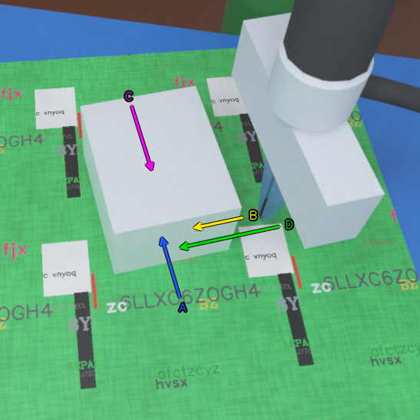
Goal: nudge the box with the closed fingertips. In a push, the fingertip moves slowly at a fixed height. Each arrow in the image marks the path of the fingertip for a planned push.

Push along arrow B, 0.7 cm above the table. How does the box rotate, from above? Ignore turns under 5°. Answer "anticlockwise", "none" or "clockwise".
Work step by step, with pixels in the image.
The push goes from (242, 217) to (194, 227).
In the image, it goes mostly left.
The center of mass is at (155, 178). Projected to the push's height, it's at (153, 195).
The push's line passes below the center of mass.
Pushing left, below the center of mass, turns it clockwise.
Answer: clockwise
